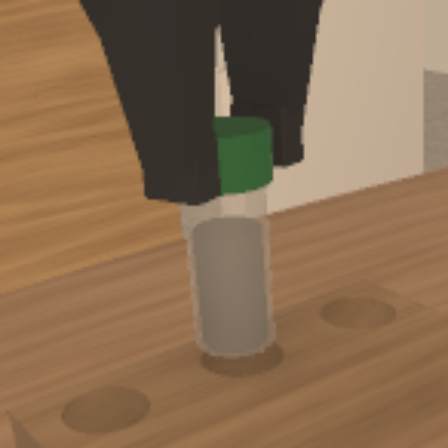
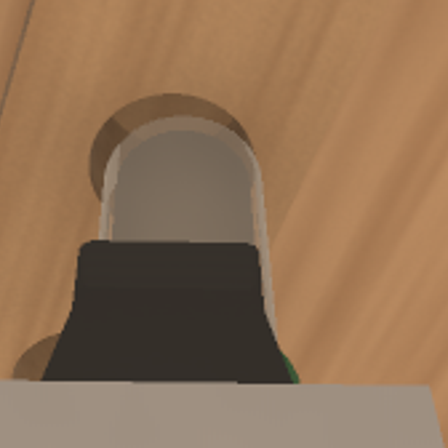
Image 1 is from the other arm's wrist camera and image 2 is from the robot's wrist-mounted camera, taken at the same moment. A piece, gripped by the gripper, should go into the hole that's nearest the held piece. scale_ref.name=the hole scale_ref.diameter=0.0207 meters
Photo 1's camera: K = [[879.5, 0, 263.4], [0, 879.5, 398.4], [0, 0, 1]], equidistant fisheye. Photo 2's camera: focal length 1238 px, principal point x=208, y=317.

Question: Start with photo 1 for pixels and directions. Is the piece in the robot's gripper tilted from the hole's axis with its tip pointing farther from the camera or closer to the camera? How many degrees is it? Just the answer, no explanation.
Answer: 0°
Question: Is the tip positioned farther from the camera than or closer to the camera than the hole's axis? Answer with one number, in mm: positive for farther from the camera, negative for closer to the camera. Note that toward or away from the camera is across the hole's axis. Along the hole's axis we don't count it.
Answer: 0.6
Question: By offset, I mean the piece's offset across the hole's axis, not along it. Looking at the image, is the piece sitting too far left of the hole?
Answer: Yes
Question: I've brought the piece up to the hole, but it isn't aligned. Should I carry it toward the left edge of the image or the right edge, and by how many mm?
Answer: The right edge, 1.3 mm
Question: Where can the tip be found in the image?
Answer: x=236, y=342
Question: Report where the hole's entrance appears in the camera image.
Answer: x=242, y=356
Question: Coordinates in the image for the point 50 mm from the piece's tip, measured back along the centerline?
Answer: x=220, y=143
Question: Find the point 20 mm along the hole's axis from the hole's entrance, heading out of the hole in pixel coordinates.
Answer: x=236, y=281
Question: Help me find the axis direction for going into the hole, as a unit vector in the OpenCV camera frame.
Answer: [0.06, 0.86, 0.50]
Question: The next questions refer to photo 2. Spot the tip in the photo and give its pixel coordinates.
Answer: x=183, y=182
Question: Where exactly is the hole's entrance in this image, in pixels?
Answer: x=172, y=168
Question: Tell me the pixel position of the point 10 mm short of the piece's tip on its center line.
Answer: x=183, y=227
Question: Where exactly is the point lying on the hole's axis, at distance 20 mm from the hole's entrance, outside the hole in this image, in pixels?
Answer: x=171, y=261
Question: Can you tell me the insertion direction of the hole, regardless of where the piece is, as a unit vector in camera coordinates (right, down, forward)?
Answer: [-0.02, -0.61, 0.79]
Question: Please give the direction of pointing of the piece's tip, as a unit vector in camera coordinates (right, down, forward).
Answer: [-0.02, -0.61, 0.79]
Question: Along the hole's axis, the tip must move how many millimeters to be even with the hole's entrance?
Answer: 3.7 mm
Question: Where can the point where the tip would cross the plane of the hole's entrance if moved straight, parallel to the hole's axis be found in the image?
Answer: x=183, y=166
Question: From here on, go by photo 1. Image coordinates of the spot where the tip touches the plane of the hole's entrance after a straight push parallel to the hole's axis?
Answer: x=237, y=355
